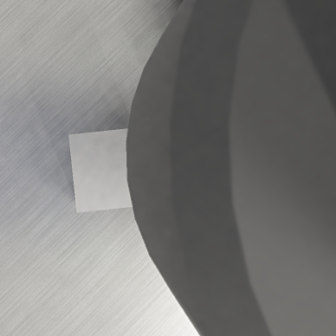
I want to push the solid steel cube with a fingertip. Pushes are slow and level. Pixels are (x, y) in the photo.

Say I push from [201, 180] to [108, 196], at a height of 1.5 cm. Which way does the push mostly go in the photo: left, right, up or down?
left

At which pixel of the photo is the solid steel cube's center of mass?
[109, 168]

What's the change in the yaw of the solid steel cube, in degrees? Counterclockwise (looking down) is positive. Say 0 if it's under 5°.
-31
